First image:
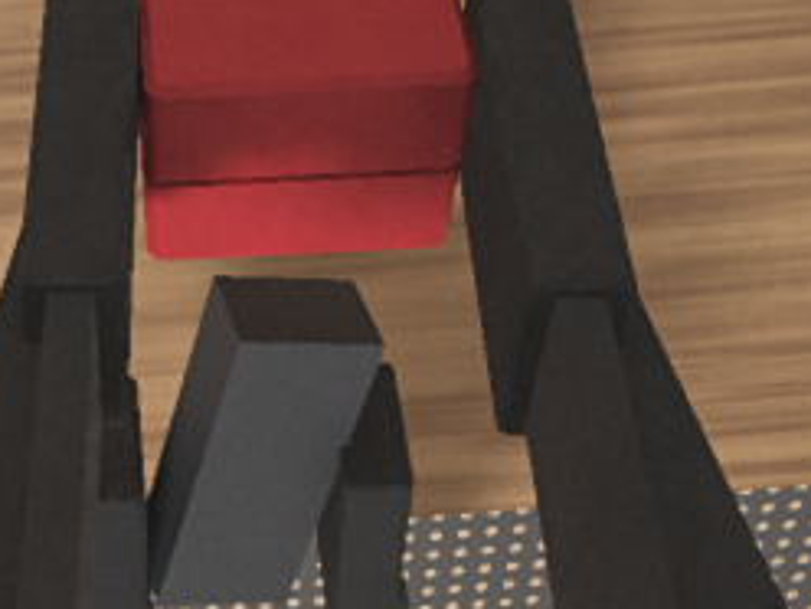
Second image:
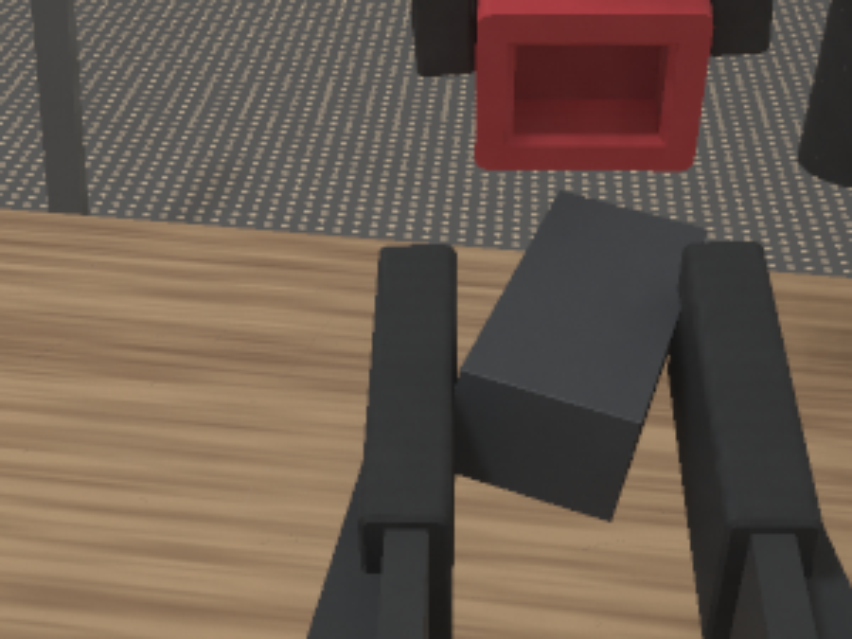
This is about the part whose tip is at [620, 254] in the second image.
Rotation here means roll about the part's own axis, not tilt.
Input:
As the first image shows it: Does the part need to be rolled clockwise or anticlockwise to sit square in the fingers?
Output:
Clockwise
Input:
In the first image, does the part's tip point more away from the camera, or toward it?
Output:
Toward
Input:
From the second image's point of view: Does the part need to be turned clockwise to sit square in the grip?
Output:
No
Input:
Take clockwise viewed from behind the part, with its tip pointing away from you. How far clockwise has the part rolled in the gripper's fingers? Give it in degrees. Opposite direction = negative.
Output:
10
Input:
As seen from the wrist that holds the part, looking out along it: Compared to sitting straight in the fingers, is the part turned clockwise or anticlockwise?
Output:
Clockwise
